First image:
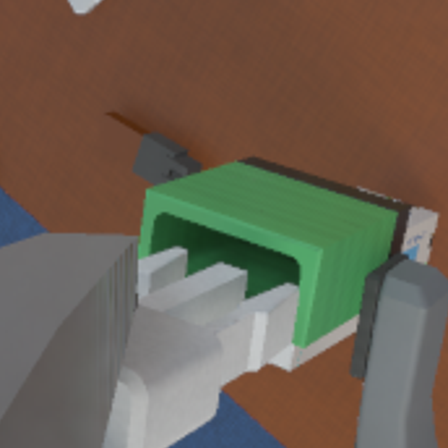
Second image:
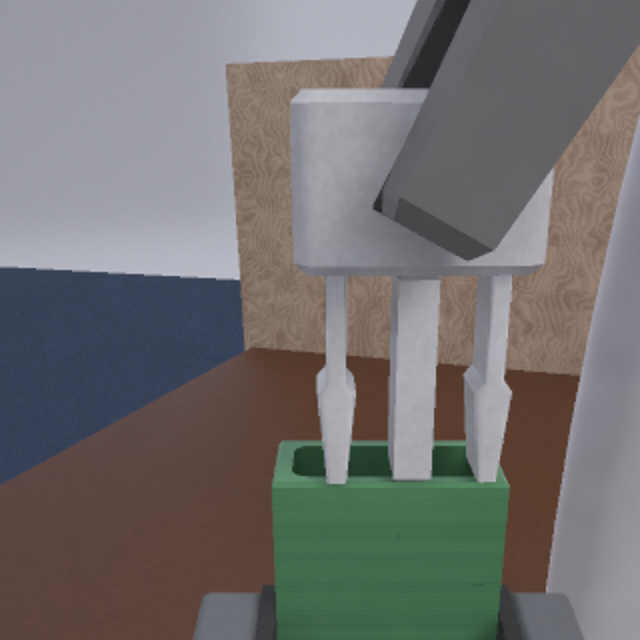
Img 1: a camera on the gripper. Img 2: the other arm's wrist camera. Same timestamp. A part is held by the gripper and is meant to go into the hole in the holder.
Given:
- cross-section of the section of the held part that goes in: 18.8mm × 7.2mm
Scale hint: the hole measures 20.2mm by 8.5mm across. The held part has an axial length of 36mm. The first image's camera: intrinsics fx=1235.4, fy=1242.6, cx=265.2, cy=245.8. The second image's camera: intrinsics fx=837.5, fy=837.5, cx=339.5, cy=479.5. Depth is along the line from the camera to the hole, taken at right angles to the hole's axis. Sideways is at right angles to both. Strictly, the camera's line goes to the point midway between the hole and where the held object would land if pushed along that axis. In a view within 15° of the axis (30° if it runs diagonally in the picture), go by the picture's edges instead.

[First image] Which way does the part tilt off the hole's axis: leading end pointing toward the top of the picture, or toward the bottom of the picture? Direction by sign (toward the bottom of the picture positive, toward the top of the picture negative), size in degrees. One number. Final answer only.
0.0

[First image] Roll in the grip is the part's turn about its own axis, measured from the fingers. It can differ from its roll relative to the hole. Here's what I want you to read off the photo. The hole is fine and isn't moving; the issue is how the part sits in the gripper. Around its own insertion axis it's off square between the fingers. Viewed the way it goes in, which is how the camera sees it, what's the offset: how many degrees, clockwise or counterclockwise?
7.0 degrees clockwise

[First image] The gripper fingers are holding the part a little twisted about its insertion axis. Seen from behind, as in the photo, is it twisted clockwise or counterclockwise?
Clockwise
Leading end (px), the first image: (232, 295)
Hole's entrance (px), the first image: (221, 268)
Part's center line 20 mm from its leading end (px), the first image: (134, 343)
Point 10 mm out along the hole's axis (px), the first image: (175, 288)
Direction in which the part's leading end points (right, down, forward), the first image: [0.48, -0.21, 0.85]
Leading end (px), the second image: (408, 469)
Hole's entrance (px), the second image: (387, 460)
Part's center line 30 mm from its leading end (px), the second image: (419, 160)
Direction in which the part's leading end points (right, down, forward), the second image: [0.00, 0.91, 0.41]
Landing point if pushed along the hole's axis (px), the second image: (408, 470)
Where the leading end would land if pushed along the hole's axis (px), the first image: (232, 294)
